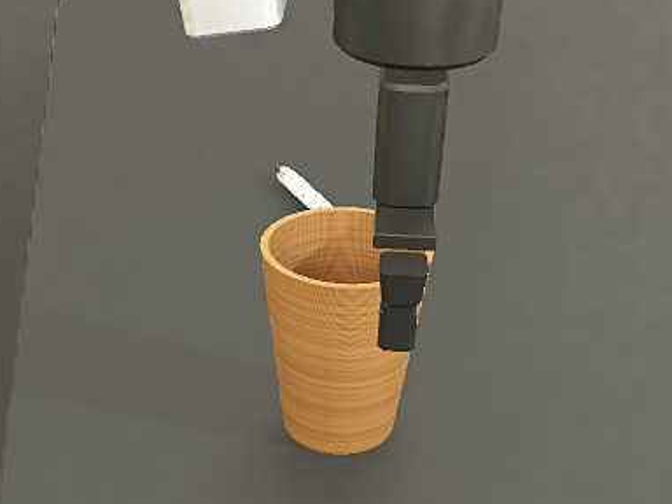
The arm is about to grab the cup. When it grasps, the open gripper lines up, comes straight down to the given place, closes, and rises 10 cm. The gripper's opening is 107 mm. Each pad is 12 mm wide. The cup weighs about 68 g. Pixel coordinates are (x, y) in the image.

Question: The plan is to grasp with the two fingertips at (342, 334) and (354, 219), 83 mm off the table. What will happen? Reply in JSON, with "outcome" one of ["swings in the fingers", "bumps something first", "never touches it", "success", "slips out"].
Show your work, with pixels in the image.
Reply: Way in: clear.
The fingers overlap it by 14 mm from their tips.
Width at the pads: 75 mm
Once gripped, the pads press on it head-on.
Weight: about 68 g
Center of mass: (342, 340), 6 mm horizontally from the middle of where it's gripped
The pads can hold that.
Answer: {"outcome": "success"}
